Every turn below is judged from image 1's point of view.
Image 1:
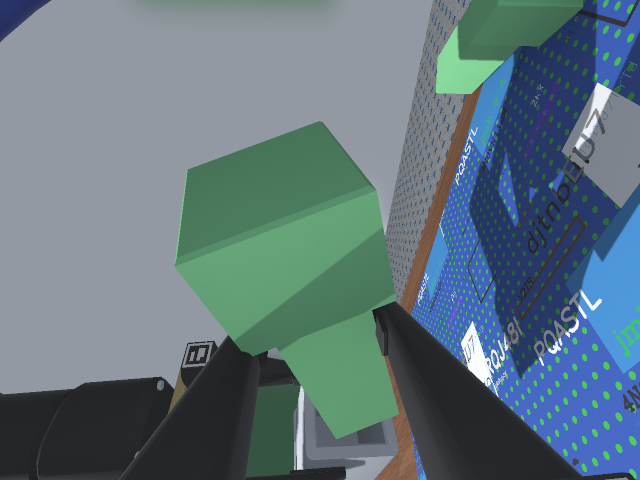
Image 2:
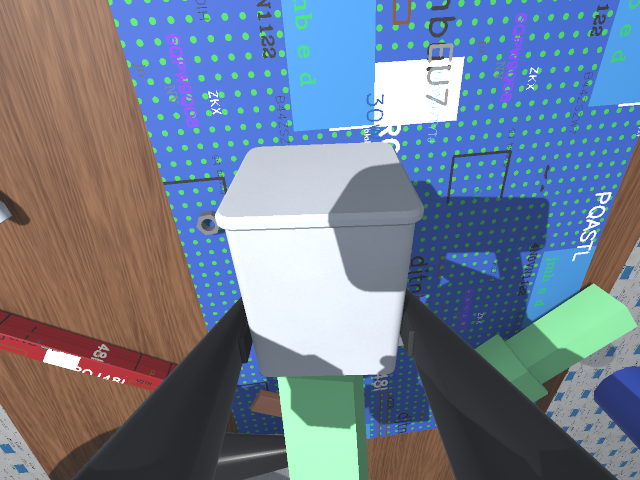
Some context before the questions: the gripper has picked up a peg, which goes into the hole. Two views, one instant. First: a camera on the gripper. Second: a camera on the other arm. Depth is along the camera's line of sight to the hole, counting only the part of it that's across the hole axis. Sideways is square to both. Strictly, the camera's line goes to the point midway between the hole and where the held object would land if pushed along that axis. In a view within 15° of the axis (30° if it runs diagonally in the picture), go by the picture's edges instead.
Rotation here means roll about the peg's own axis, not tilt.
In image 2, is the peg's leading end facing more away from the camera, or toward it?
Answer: toward
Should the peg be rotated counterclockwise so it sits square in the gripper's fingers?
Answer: no
